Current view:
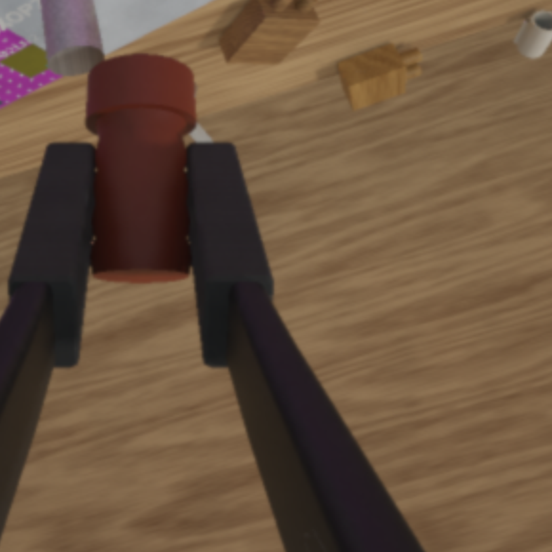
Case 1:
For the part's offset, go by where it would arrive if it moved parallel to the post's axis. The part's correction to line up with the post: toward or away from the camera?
Toward
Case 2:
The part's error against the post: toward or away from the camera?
Away
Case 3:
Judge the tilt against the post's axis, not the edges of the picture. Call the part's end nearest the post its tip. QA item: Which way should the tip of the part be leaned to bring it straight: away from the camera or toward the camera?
The tip should be leaned 3° away from the camera.
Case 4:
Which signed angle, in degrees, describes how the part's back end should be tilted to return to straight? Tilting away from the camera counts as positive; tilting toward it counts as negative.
-3°
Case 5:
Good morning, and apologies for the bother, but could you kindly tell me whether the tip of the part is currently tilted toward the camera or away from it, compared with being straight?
Toward
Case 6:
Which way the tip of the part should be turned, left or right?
It should be turned to the left.
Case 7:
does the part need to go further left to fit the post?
yes
